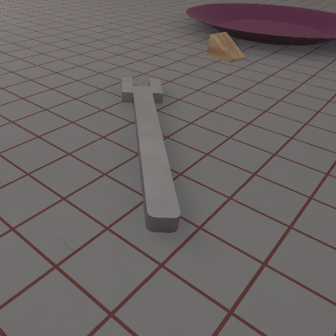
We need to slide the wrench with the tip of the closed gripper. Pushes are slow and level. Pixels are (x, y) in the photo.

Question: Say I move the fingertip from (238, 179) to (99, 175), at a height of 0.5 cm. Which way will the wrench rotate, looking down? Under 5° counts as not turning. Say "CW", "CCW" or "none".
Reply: CW
